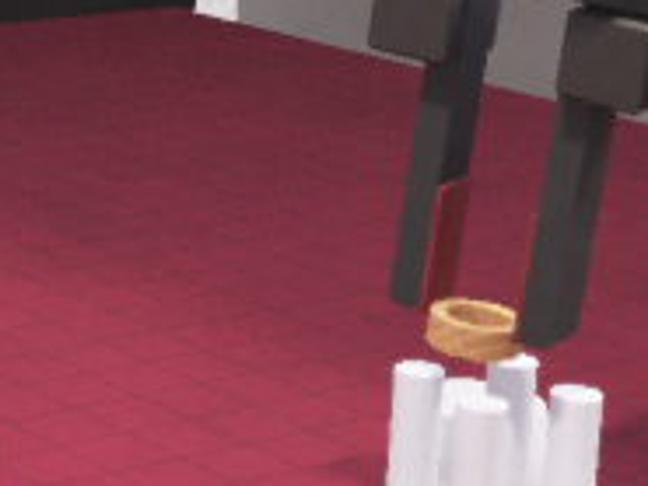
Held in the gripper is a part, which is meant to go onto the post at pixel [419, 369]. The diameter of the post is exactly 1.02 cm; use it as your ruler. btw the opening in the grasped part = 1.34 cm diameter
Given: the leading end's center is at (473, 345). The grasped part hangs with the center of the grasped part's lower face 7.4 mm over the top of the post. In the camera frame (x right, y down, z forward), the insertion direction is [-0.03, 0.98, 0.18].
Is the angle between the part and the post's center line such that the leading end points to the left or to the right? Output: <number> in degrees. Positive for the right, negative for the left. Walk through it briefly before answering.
Leading end at (473, 345)
10 mm back along its center line: (481, 300)
If it were straight, that would be at (476, 298)
The difference has a component of 4.3 px to the right
At about 5.02 px/mm, that's 4.3 / 5.02 = 0.9 mm
Its rear end leans asin(0.9 / 10) = 5° that way, so its leading end points to the left
Answer: -5
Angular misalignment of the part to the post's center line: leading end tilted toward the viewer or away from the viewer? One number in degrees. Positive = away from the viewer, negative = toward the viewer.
2
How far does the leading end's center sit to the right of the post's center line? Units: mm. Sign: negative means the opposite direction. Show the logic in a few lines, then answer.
Leading end at (473, 345), post at (419, 369)
Gap along the axis ≈ 7.4 mm
Pushed straight on, it lands at (470, 380)
Its miss has a component of 51.7 px to the right
Scale that way ≈ 4.95 px/mm
Offset = 51.7 / 4.95 = 10.4 mm
Answer: 10.4
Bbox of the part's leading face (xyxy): [426, 328, 521, 363]
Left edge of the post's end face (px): (395, 366)
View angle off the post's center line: 73°
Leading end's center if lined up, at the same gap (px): (422, 335)
